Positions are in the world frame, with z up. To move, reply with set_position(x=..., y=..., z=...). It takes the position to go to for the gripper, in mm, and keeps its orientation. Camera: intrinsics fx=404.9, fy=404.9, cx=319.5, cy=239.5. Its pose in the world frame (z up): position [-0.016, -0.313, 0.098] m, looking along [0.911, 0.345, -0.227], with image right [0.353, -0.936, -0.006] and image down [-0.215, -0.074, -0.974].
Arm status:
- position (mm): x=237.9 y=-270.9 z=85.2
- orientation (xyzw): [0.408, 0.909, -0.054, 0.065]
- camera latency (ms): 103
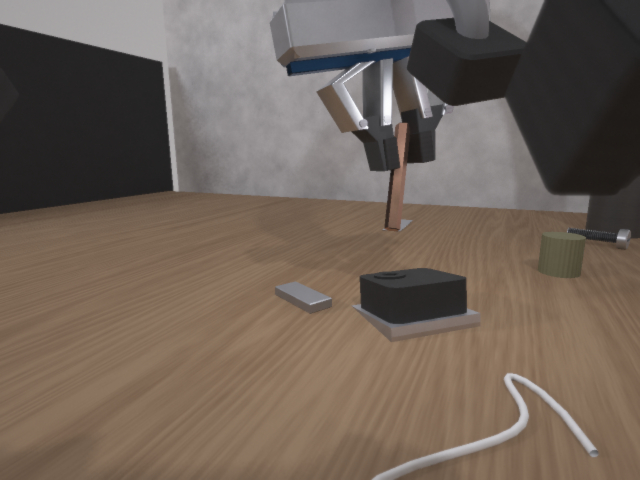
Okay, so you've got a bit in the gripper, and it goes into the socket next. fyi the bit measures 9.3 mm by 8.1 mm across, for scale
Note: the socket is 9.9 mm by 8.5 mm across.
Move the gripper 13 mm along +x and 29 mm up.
set_position(x=250.9, y=-270.9, z=114.2)

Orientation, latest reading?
[0.408, 0.909, -0.054, 0.065]
